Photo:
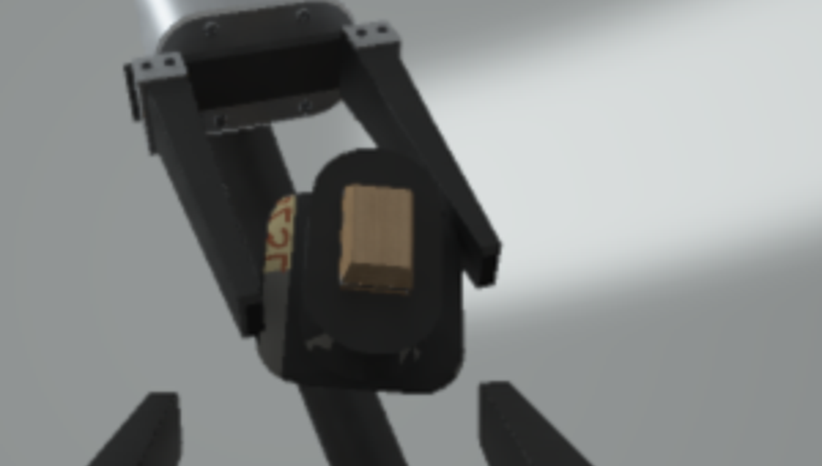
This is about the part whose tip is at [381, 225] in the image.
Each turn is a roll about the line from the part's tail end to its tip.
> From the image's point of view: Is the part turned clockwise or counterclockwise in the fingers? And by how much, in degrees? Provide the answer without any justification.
18° clockwise

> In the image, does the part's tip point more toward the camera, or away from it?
Toward
